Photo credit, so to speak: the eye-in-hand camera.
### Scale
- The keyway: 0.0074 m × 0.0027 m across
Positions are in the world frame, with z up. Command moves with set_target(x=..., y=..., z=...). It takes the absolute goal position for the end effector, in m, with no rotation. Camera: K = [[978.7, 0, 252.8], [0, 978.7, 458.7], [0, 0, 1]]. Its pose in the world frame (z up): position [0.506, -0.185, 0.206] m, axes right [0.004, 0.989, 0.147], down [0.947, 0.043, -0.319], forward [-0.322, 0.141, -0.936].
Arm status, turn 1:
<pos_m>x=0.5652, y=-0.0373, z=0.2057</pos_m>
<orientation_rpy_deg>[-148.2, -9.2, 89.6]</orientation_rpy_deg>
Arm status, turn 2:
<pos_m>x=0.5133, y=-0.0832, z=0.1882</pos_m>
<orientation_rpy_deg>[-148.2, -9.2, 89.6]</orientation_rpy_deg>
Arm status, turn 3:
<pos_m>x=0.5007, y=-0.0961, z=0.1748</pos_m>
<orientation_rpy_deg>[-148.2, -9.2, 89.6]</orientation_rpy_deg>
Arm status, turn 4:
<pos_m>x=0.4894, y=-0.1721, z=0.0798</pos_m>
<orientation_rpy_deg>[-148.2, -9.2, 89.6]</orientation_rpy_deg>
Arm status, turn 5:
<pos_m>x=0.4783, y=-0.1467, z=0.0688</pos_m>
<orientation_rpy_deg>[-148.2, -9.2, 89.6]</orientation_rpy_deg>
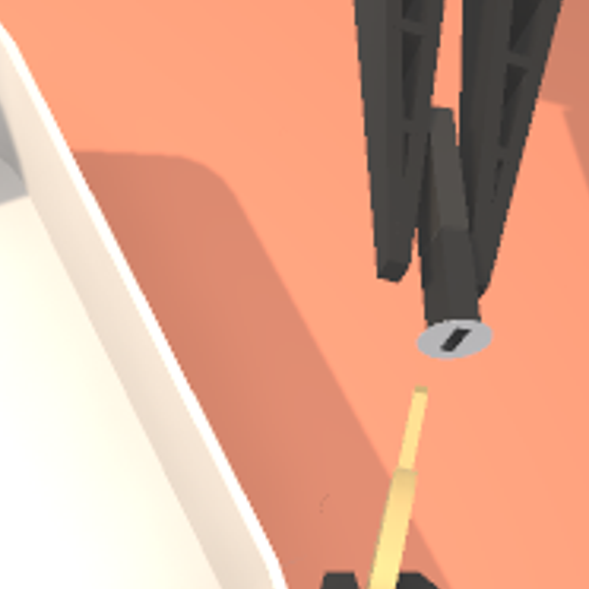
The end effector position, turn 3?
x=0.5007, y=-0.0961, z=0.1748

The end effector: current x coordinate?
0.4783

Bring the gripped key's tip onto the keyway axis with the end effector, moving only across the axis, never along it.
set_target(x=0.4787, y=-0.1384, z=0.0648)
